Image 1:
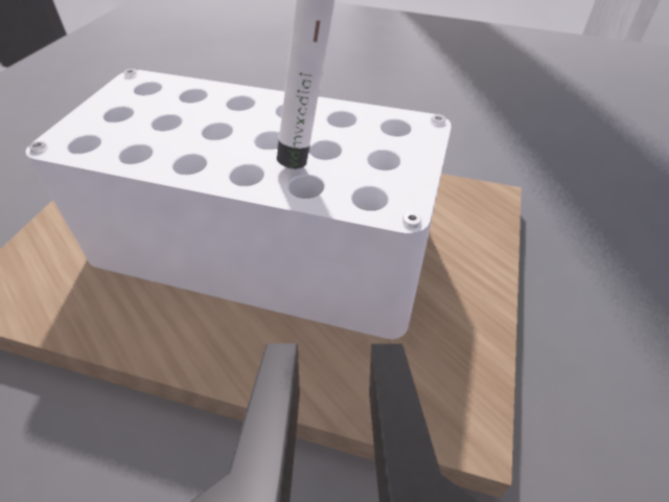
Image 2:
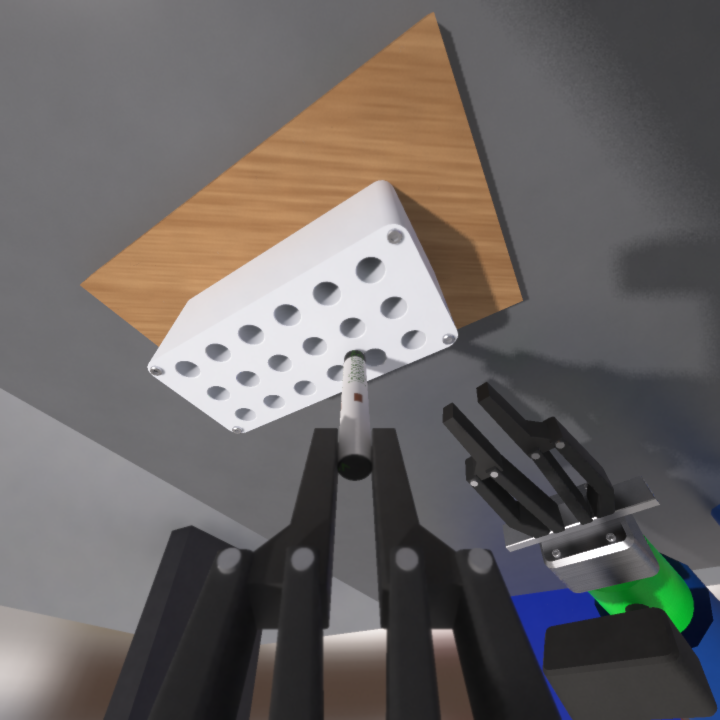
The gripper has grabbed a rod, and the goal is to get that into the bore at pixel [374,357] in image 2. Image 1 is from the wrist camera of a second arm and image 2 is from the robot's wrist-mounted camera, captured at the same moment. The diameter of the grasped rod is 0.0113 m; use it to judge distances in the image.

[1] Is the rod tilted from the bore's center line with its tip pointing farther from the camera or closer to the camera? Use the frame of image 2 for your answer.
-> Farther

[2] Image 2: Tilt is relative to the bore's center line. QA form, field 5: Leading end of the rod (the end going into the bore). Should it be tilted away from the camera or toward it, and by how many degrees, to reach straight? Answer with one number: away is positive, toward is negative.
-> -15.7°

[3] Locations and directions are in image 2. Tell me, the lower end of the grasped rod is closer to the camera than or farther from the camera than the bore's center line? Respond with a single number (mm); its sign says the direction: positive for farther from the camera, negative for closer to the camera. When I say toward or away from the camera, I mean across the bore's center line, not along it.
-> -2.8

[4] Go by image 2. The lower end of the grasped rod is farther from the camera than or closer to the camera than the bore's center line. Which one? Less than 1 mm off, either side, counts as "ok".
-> Closer
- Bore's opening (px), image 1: (306, 186)
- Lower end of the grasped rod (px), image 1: (291, 162)
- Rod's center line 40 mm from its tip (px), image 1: (308, 44)
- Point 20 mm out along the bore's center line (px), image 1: (304, 136)
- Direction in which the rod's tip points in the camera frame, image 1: [-0.19, 0.80, 0.57]
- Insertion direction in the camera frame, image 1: [0.00, 0.68, 0.73]
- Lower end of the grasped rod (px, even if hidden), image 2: (354, 359)
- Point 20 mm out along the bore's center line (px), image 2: (377, 385)
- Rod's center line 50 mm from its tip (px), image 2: (354, 416)
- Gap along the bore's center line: 3.2 mm
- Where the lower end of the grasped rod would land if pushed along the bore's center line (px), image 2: (354, 355)
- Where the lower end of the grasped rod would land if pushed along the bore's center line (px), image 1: (292, 169)

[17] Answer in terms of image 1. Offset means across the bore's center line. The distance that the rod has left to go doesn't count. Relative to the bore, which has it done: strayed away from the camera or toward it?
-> away
